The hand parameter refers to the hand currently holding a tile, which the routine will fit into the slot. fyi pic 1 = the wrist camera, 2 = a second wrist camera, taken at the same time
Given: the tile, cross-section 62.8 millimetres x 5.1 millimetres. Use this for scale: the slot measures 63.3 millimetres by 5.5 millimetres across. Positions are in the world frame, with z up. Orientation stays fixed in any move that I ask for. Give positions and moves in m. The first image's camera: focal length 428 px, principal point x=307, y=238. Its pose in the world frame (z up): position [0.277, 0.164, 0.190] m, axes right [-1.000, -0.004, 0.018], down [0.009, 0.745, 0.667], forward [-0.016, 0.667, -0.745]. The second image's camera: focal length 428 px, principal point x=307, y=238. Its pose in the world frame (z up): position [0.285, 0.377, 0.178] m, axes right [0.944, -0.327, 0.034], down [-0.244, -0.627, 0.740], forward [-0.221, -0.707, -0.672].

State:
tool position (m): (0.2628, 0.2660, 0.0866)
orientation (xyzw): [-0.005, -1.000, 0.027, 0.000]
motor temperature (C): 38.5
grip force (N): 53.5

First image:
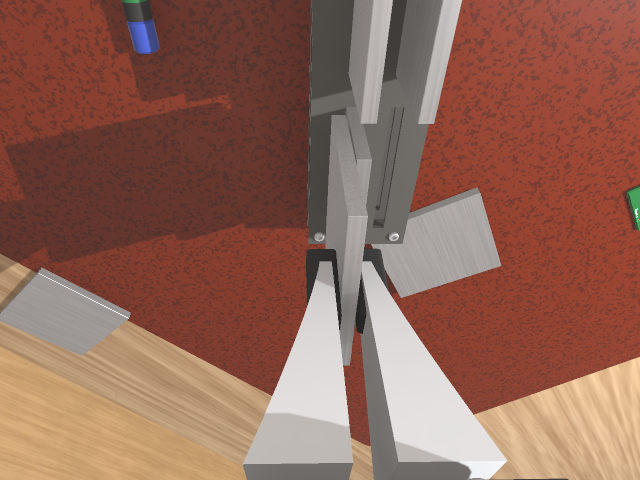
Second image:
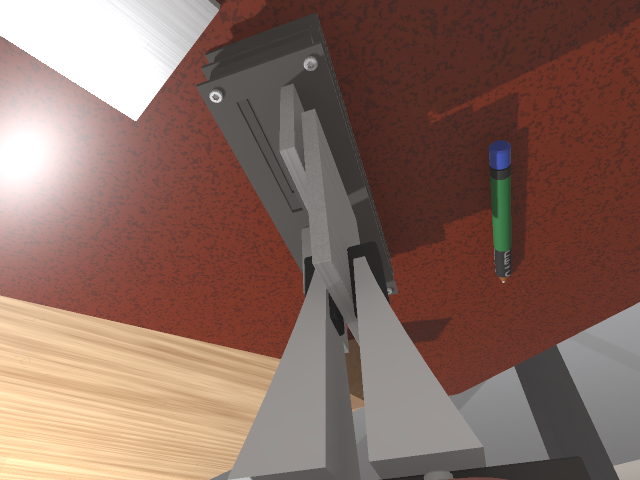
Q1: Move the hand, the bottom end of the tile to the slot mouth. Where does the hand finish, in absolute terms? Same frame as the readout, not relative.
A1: (0.2381, 0.2691, 0.0725)
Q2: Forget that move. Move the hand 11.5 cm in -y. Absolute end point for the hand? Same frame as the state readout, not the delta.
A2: (0.2628, 0.1510, 0.0866)
